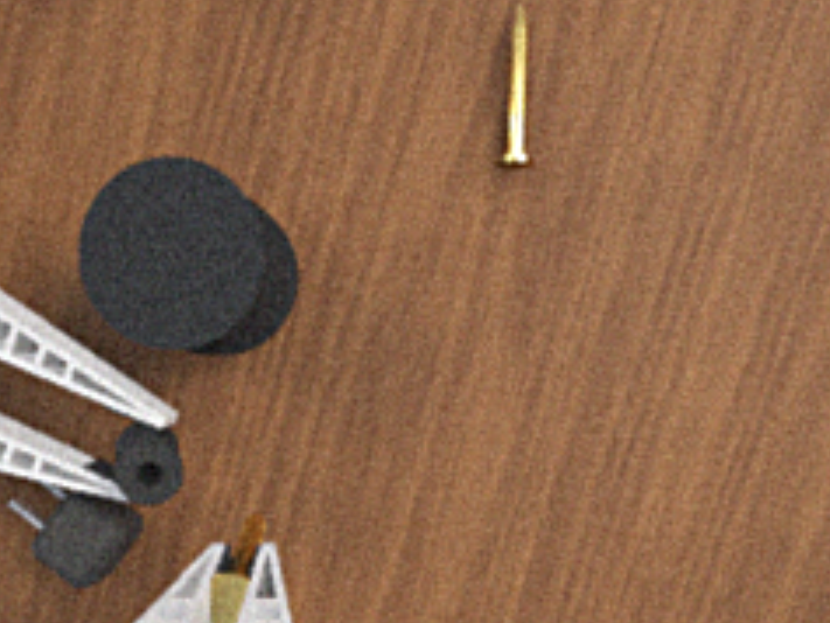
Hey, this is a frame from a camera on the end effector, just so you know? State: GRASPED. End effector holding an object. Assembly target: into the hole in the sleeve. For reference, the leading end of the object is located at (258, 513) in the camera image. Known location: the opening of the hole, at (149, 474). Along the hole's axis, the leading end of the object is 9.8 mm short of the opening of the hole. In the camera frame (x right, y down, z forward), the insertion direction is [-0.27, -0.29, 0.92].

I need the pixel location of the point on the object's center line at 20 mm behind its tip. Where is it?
(248, 545)
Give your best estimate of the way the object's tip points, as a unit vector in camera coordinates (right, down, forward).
[-0.01, -0.30, 0.95]
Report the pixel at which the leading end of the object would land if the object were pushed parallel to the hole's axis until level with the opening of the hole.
(253, 499)
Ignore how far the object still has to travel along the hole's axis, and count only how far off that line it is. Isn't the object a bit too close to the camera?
No
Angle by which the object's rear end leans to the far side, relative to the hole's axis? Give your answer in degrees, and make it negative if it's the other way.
-3
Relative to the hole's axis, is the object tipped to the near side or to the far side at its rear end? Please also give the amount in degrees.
3° to the near side
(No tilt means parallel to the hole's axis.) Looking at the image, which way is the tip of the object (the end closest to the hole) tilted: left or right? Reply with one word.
right
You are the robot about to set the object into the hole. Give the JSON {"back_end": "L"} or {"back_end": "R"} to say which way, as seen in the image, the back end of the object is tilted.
{"back_end": "L"}
